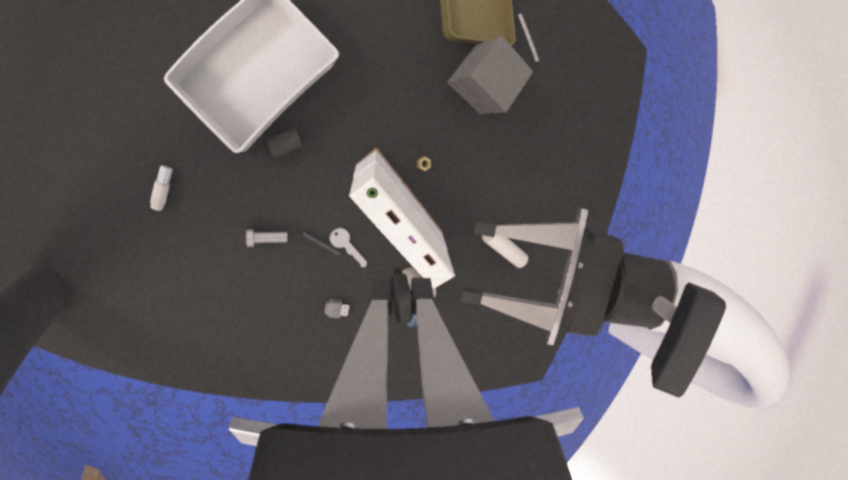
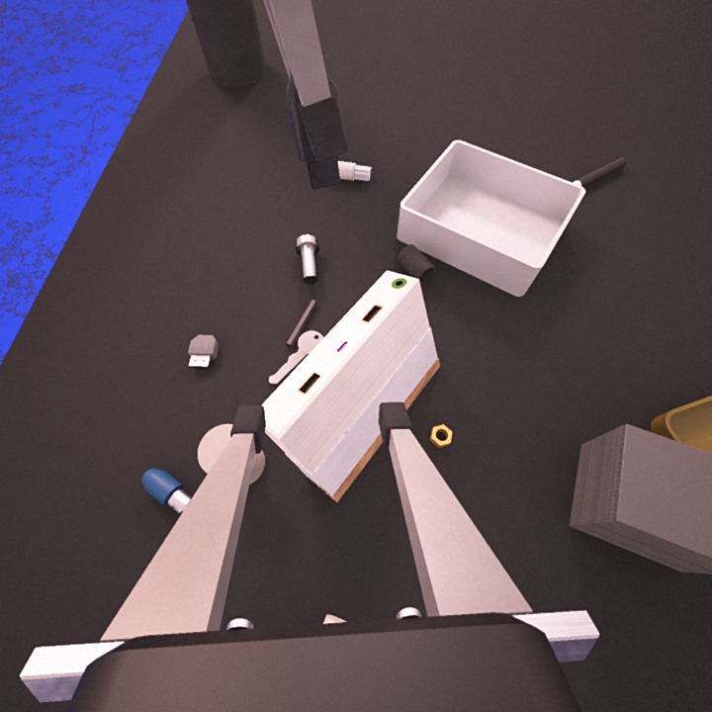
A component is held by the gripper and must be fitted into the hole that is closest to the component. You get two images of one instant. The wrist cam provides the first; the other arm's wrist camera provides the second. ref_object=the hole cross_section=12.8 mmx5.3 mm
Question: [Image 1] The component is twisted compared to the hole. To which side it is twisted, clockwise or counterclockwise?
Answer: Clockwise

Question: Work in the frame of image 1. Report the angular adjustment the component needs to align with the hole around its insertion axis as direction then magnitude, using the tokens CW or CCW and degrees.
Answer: CCW 35.7

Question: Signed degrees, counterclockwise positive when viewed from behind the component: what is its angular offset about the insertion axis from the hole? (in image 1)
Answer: -35.7

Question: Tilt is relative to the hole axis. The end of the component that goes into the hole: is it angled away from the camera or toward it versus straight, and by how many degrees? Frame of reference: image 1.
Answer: Away from the camera, 10.9°

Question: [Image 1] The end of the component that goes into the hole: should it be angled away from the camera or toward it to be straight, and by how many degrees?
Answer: Toward the camera, 10.9°

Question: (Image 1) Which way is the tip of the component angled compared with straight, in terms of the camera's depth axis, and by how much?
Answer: Away from the camera, 10.9°

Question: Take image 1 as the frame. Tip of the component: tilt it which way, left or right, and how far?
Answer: 2.8° to the right

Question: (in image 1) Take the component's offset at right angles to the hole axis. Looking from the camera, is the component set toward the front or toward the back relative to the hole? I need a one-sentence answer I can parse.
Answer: It is set toward the front.

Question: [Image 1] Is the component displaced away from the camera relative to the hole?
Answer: No
